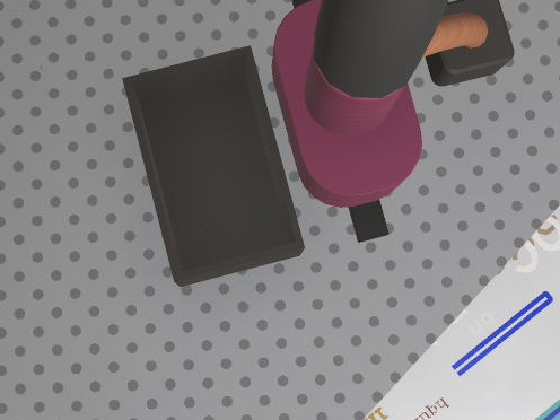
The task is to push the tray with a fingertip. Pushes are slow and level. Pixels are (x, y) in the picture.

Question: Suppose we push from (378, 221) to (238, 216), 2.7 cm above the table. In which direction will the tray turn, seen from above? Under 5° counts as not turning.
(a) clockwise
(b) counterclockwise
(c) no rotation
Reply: a
